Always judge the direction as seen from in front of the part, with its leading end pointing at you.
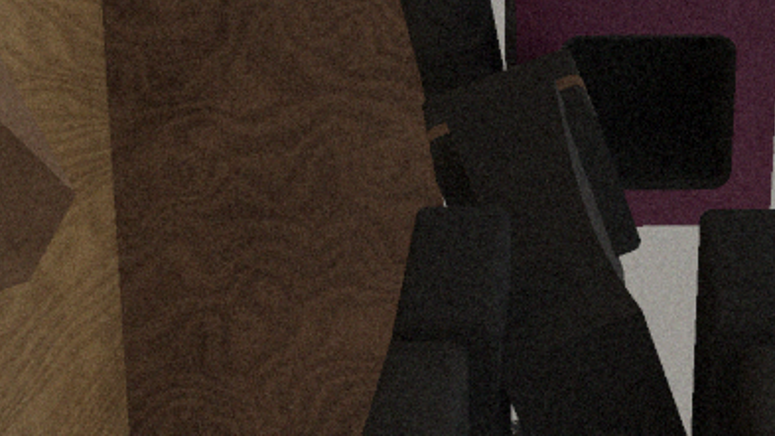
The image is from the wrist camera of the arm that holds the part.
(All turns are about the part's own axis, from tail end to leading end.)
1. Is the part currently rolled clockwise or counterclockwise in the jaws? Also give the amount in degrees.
18° clockwise

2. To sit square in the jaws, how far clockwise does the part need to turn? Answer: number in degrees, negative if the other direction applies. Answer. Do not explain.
-18
